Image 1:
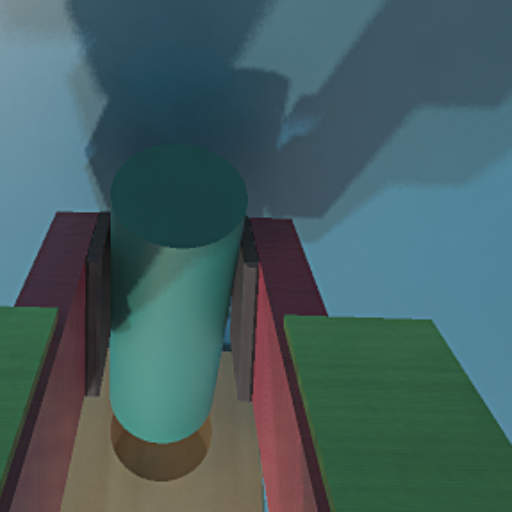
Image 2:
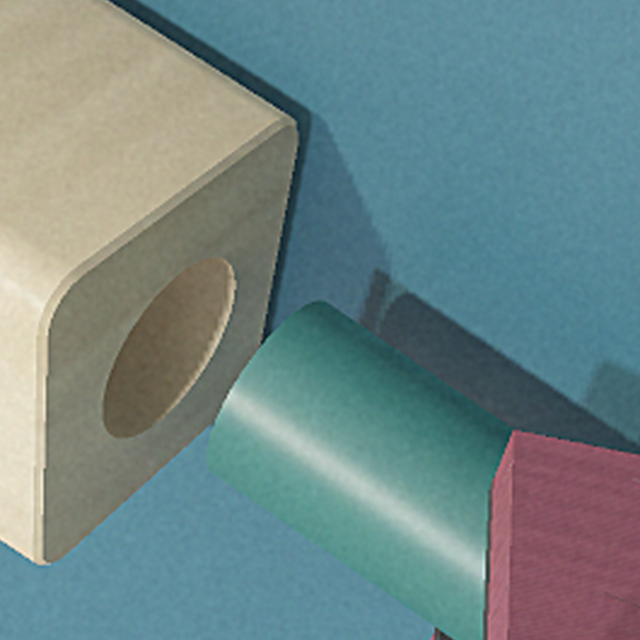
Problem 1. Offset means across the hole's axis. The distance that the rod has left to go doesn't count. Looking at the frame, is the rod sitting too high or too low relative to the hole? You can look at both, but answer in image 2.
Too high

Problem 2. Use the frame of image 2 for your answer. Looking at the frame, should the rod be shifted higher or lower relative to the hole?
Lower

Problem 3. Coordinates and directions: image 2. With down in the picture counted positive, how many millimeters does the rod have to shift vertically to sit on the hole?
2.0 mm

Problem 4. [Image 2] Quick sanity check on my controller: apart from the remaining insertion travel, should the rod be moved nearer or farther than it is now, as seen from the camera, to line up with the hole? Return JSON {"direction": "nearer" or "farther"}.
{"direction": "nearer"}

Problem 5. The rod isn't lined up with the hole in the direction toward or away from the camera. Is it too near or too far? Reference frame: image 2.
Too far
